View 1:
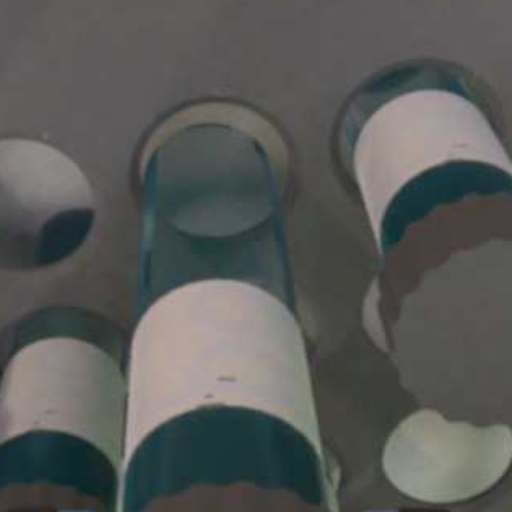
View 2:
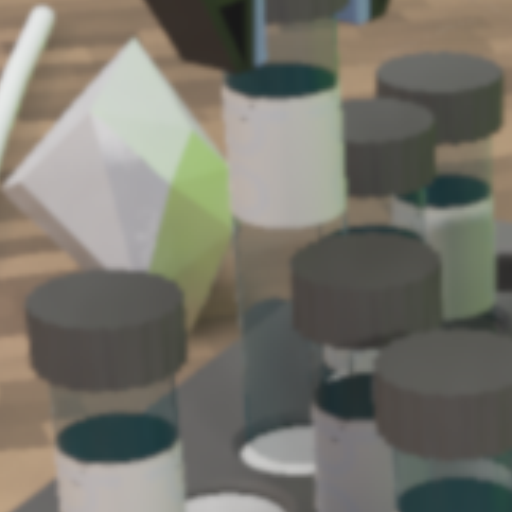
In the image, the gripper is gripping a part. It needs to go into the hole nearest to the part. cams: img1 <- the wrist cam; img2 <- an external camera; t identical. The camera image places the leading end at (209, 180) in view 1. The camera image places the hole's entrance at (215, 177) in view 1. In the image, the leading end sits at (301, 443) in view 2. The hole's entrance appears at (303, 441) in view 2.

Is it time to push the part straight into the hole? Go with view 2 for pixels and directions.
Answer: Yes. It's lined up and straight, so guide it straight in.
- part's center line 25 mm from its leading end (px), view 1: (214, 298)
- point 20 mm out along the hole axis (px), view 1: (221, 267)
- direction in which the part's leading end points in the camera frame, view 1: [0.00, -0.48, 0.88]
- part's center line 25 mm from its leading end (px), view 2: (292, 272)
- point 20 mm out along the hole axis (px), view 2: (296, 306)
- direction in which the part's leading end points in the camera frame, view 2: [-0.03, 0.87, 0.48]
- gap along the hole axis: 0 mm
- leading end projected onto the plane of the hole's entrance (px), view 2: (302, 444)
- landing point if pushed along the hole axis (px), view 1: (209, 179)
